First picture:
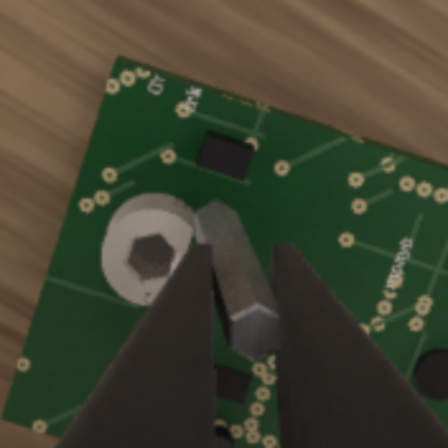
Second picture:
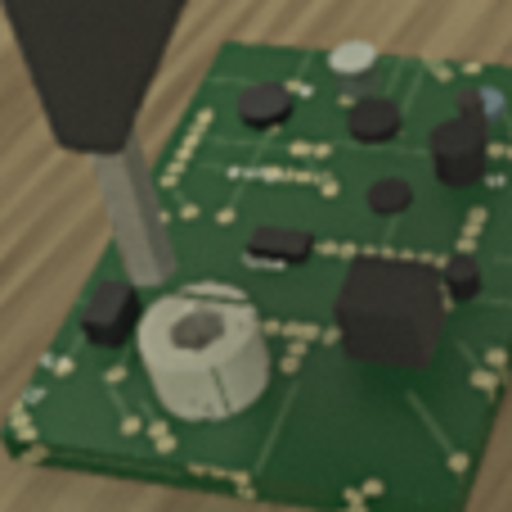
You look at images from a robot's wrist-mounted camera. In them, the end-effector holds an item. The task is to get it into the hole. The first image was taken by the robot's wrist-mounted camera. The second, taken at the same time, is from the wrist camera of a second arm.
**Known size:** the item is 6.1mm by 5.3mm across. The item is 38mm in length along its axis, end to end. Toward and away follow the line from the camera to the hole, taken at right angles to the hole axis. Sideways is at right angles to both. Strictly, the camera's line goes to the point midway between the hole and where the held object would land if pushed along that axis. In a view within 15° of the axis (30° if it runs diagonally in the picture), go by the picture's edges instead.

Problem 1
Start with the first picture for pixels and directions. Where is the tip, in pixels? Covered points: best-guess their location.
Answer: (215, 221)
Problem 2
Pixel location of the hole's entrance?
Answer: (152, 258)
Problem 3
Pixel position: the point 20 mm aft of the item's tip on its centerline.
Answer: (234, 273)
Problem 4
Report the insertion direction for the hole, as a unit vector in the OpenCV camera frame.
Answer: [0.01, -0.22, 0.98]
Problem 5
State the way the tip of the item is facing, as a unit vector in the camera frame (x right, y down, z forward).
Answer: [-0.10, -0.23, 0.97]
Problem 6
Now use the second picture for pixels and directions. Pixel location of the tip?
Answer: (152, 272)
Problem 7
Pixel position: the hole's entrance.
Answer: (196, 327)
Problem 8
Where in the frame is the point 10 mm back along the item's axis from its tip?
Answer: (131, 204)
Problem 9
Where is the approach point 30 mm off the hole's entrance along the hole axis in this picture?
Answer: (124, 128)
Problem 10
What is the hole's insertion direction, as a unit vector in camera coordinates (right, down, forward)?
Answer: [0.12, 0.68, 0.73]
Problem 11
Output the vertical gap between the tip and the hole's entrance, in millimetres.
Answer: 1.3
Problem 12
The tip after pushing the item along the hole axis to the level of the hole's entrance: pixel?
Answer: (155, 280)
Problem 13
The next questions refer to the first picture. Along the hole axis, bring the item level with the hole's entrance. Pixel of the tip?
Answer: (215, 219)
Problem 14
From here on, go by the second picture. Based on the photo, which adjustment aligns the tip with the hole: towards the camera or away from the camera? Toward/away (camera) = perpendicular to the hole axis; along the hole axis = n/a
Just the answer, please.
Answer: towards
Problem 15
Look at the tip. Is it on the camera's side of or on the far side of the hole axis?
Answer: far side
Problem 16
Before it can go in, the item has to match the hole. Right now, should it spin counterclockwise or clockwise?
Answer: clockwise
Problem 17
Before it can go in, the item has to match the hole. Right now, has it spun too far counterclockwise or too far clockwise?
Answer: counterclockwise
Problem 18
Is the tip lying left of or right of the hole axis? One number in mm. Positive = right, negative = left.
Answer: -2.5
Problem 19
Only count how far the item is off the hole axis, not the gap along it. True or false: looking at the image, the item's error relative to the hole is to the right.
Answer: False
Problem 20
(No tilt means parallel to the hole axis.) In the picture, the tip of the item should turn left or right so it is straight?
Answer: right
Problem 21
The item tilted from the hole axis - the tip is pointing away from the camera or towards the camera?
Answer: towards
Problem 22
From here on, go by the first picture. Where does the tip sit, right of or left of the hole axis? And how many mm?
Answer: 7.8 mm right
